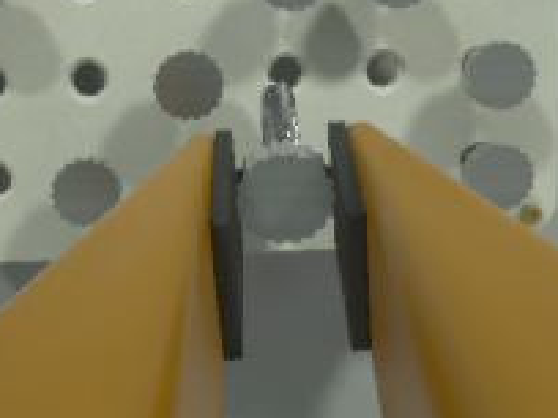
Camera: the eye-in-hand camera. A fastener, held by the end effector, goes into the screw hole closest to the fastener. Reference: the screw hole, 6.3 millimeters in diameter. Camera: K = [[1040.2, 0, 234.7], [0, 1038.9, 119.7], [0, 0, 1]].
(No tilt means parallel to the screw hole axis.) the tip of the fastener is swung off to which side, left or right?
right
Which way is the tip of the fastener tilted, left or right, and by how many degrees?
Right, 4 degrees
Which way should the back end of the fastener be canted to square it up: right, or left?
It should be canted right.
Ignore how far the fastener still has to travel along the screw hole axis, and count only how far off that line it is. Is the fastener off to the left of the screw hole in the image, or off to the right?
It's off to the left.
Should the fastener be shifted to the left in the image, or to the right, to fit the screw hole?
It should be shifted to the right.
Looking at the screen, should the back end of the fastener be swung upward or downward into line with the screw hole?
upward
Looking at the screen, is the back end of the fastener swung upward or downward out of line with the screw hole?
downward
